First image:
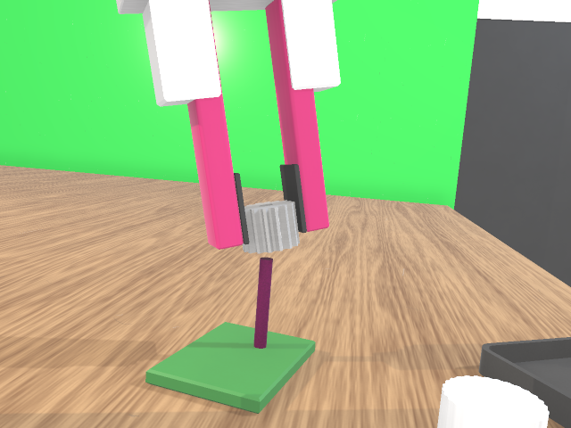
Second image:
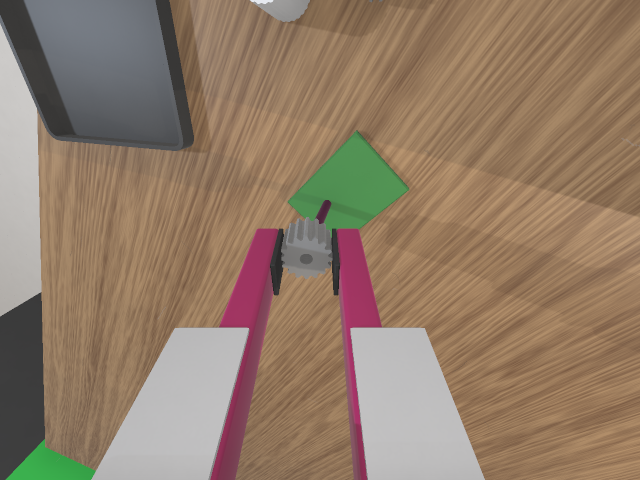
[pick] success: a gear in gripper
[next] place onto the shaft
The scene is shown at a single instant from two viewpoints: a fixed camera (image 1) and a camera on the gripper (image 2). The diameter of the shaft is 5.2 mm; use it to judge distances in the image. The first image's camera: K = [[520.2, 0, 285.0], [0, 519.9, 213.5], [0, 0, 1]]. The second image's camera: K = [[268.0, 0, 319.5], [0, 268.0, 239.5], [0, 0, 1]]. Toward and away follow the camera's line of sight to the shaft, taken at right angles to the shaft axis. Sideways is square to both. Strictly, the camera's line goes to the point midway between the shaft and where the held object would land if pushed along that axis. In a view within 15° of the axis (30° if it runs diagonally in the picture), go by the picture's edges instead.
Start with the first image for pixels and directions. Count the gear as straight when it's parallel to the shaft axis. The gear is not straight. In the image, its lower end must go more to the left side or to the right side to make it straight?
left
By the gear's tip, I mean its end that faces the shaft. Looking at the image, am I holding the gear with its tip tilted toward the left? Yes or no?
No
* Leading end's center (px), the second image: x=307, y=237
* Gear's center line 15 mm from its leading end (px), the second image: x=306, y=256
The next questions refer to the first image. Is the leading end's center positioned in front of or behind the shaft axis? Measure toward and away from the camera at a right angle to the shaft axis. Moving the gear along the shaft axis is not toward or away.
Behind
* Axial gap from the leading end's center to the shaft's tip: 0.45 cm
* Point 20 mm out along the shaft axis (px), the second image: x=305, y=251
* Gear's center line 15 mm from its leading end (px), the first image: x=266, y=209
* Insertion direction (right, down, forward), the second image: [0.19, -0.48, 0.86]
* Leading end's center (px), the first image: x=271, y=246
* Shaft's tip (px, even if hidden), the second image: x=314, y=230
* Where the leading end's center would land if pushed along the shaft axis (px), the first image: x=270, y=257
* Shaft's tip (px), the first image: x=266, y=258
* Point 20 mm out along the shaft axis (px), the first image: x=270, y=208
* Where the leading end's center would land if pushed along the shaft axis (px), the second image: x=309, y=233
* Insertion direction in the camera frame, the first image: [-0.08, 0.99, 0.13]
